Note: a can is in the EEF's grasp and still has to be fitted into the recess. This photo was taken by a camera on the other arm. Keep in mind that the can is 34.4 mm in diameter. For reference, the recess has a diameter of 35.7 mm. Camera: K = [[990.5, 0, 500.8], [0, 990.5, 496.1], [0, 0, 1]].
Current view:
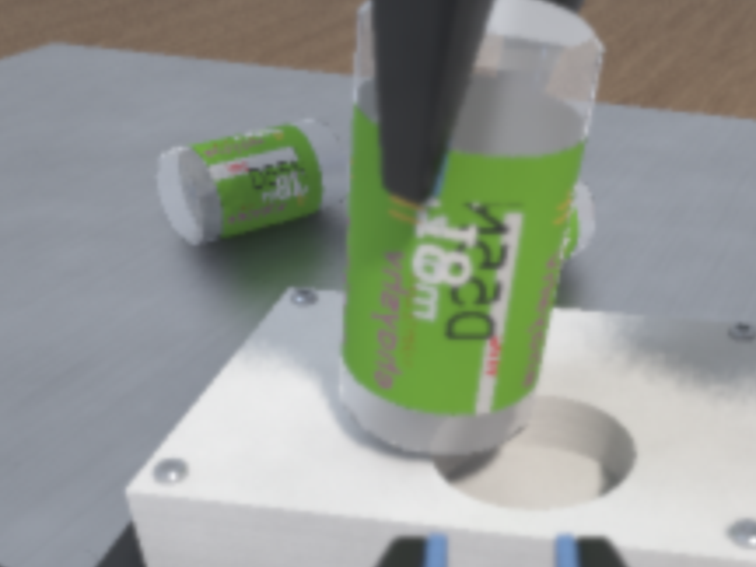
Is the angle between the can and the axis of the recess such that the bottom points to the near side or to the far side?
Far side
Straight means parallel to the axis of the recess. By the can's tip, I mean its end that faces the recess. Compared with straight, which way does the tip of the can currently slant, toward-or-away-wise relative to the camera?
Away from the camera
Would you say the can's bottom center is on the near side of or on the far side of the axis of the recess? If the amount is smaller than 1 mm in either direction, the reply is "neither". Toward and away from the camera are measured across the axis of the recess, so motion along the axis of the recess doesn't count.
Far side
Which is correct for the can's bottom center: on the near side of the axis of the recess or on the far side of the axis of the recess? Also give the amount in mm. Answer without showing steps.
Far side, 10.4 mm
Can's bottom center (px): (436, 403)
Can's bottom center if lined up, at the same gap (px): (533, 434)
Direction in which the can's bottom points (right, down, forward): [-0.14, 0.76, 0.63]
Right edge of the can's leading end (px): (519, 412)
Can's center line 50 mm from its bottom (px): (470, 126)
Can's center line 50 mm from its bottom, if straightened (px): (422, 118)
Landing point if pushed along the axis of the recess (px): (436, 416)
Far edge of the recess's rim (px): (528, 394)
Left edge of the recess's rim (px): (430, 449)
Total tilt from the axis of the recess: 9°
